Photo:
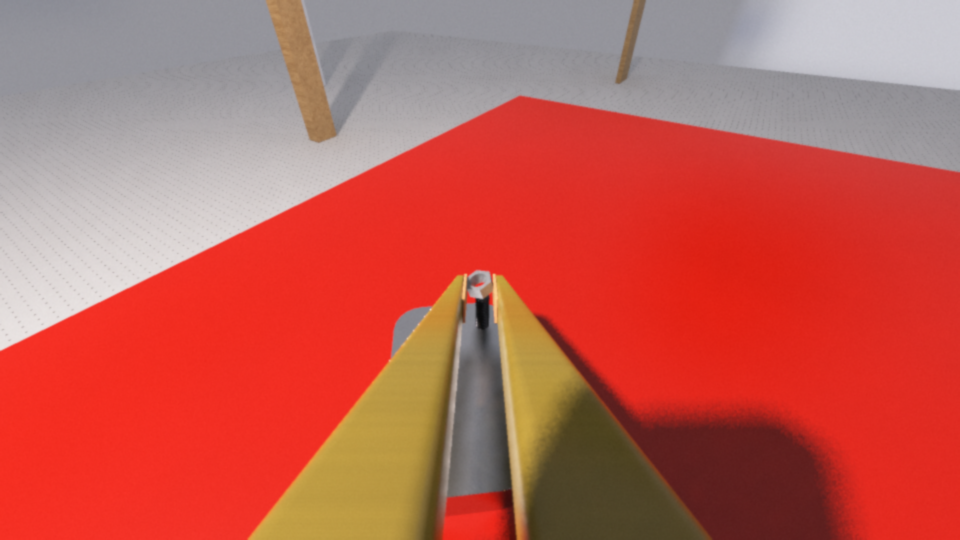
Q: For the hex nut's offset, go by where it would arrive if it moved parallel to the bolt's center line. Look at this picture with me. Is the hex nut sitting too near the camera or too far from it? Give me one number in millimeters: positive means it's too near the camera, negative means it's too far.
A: +1.4 mm
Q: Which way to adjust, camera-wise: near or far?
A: Far.
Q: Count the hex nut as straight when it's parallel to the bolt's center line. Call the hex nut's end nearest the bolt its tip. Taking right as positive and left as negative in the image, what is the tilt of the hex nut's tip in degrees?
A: 15.7°
